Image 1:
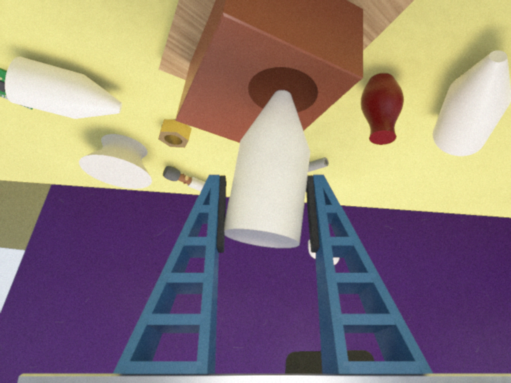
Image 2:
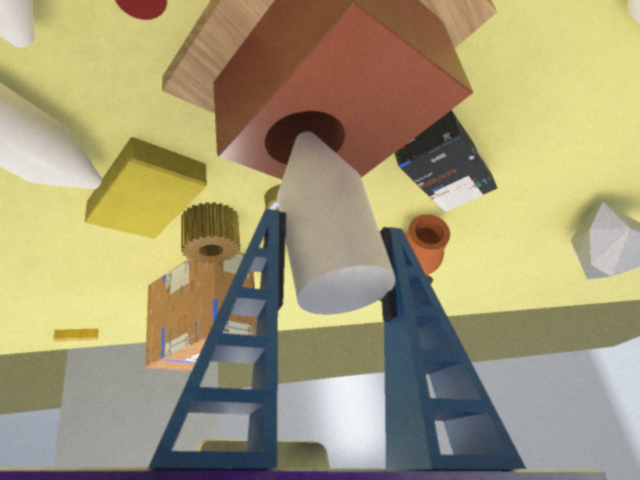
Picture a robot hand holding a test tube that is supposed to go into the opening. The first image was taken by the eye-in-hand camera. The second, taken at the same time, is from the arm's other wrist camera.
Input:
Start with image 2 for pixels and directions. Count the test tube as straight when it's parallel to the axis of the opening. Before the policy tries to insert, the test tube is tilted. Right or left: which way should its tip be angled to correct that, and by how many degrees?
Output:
Right, 4 degrees
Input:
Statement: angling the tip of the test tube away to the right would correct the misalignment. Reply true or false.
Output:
true
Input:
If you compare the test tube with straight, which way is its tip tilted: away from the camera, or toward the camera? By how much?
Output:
Away from the camera, 5 degrees
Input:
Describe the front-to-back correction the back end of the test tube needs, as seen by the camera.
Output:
Leaning away from the camera
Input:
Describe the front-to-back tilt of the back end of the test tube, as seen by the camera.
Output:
Leaning toward the camera
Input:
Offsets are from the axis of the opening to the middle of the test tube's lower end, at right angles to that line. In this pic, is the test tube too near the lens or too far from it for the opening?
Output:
Too near
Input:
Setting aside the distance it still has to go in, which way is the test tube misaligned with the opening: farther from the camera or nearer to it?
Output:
Nearer
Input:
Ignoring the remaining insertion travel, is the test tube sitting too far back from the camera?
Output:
No.
